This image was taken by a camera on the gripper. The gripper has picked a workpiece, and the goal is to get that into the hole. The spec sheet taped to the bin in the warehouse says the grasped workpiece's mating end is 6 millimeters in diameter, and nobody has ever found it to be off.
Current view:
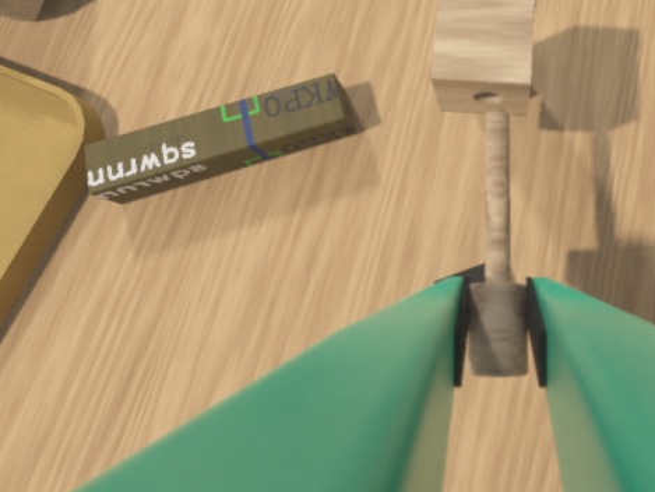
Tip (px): x=497, y=111
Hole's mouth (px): x=488, y=98
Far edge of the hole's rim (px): x=487, y=103
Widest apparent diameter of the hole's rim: 31 px
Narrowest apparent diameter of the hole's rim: 11 px
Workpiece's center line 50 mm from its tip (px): x=498, y=317
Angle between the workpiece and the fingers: 72°
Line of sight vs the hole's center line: 69°
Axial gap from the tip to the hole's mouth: 3.2 mm
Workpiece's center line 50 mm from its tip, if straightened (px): x=483, y=316
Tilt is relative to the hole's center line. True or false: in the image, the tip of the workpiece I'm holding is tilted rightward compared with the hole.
False
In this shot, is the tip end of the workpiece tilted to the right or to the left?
It's tilted to the left.
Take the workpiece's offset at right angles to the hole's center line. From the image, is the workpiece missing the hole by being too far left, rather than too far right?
No
